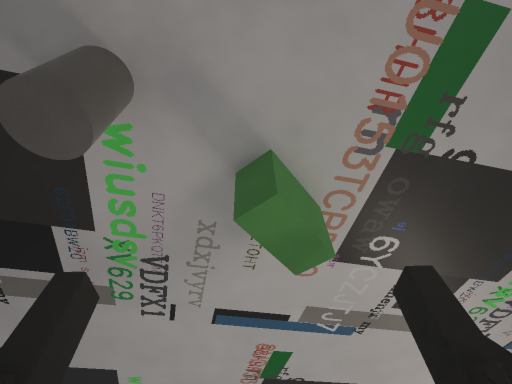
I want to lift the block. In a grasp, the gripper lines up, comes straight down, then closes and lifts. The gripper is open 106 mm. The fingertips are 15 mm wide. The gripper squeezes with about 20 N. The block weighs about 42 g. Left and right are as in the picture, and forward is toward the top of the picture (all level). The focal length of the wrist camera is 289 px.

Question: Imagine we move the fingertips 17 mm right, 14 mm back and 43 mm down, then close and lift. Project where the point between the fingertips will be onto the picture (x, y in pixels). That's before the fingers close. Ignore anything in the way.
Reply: (282, 225)

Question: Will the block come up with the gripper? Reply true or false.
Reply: true

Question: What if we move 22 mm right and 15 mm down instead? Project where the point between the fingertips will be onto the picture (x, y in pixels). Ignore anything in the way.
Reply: (303, 248)

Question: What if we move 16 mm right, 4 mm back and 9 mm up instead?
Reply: (297, 312)

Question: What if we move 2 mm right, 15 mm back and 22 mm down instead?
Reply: (252, 261)
